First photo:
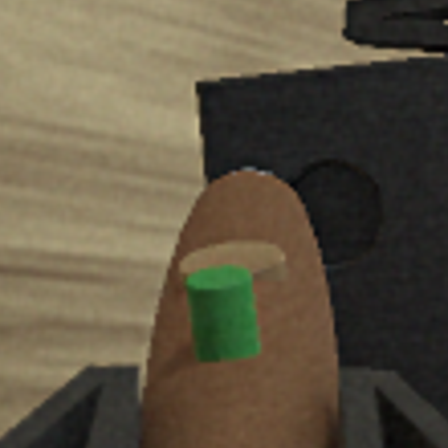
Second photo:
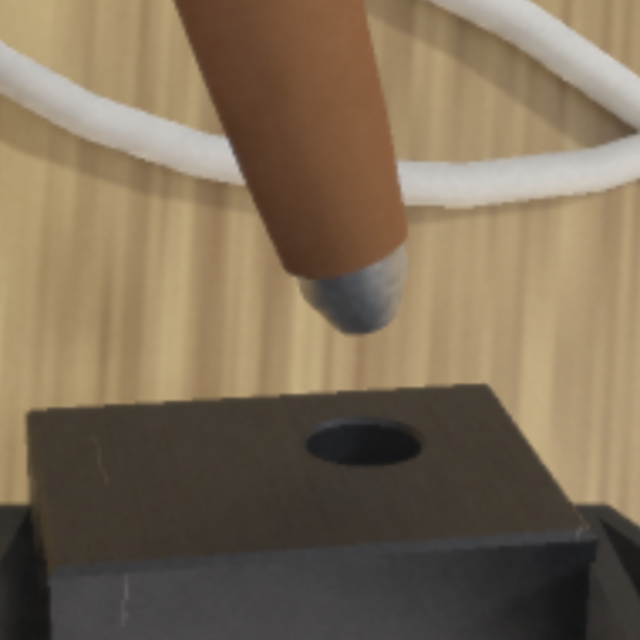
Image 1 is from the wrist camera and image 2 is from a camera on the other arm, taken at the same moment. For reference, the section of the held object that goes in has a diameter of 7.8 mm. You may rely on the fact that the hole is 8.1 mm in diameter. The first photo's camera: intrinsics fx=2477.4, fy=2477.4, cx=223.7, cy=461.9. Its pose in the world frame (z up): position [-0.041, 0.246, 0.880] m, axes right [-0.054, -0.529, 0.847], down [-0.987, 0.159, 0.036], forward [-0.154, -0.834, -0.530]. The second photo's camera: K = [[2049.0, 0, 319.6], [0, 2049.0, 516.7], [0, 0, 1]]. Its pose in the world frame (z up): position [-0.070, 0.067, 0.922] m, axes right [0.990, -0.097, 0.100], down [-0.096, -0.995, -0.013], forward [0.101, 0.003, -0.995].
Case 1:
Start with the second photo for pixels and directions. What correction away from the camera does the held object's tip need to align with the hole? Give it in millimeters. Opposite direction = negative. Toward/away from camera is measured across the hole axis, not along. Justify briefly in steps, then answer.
Tip at (367, 319), hole at (363, 441)
Gap along the axis ≈ 6.8 mm
Pushed straight in, it lands at (365, 408)
Its miss has a component of 32.6 px away from the camera
Scale that way ≈ 5.46 px/mm
Offset = 32.6 / 5.46 = 6.0 mm
So: -6.0

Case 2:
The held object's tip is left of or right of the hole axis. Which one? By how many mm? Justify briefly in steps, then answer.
Tip at (367, 319), hole at (363, 441)
Gap along the axis ≈ 6.8 mm
Pushed straight in, it lands at (365, 408)
Its miss has a component of 0.8 px right
Scale that way ≈ 14.12 px/mm
Offset = 0.8 / 14.12 = 0.1 mm
So: Right, 0.1 mm

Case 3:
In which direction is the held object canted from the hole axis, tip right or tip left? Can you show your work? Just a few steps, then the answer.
Tip at (367, 319)
20 mm back along its center line: (286, 56)
If it were straight, that would be at (374, 35)
The difference has a component of 86.4 px left
At about 15.11 px/mm, that's 86.4 / 15.11 = 5.7 mm
Its tail end leans asin(5.7 / 20) = 17° that way, so its tip points right
So: Right

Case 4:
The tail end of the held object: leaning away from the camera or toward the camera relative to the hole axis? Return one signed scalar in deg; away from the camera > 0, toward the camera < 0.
-7
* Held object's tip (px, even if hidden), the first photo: (249, 205)
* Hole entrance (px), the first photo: (330, 214)
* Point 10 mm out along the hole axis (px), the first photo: (322, 215)
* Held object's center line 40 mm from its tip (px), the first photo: (241, 395)
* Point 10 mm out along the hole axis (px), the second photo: (366, 304)
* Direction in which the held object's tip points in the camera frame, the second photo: [0.28, 0.82, 0.50]
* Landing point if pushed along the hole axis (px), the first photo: (257, 205)
